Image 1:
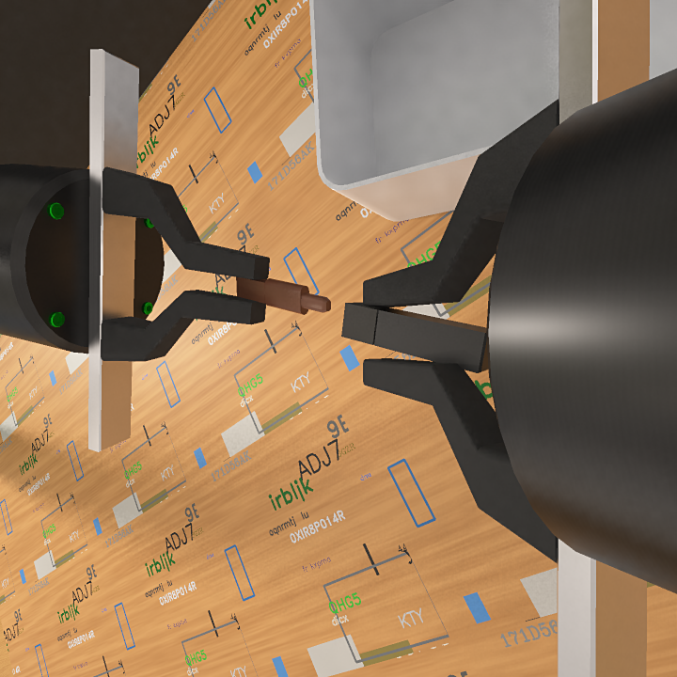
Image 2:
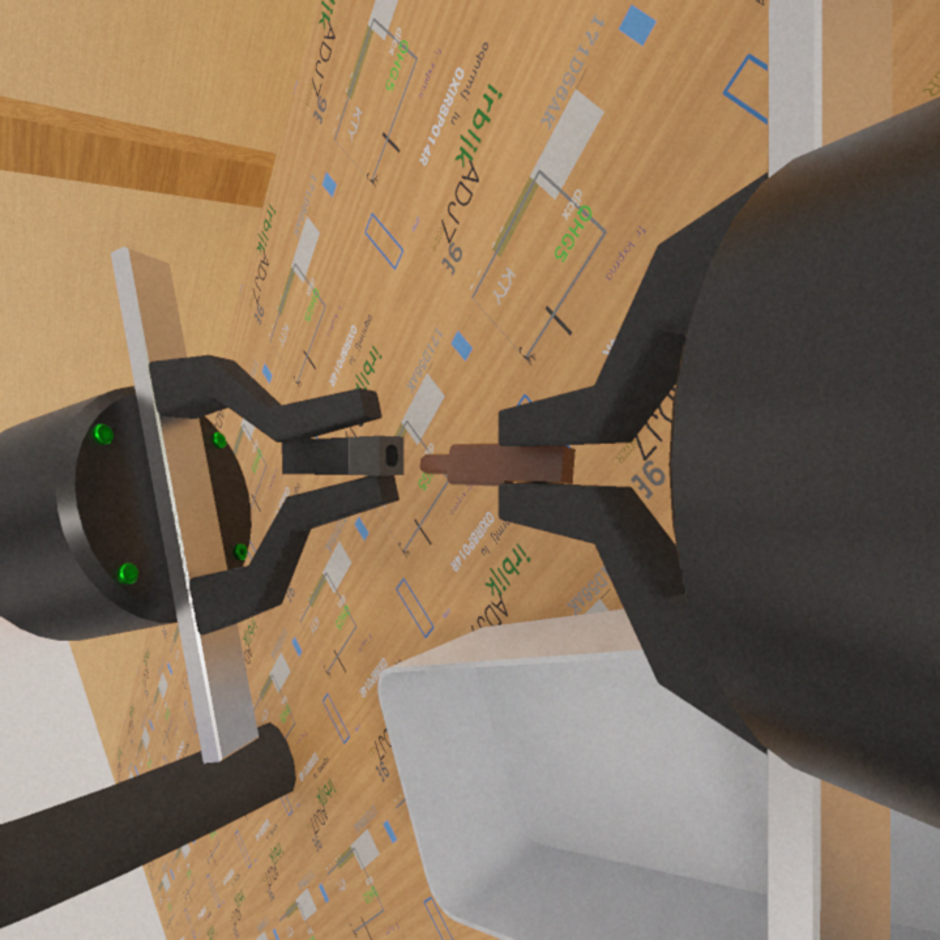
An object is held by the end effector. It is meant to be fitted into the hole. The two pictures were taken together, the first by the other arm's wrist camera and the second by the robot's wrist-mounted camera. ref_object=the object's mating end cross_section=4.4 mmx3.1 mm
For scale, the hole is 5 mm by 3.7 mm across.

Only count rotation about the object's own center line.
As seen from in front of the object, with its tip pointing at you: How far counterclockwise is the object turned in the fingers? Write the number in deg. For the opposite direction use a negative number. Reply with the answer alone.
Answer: 8
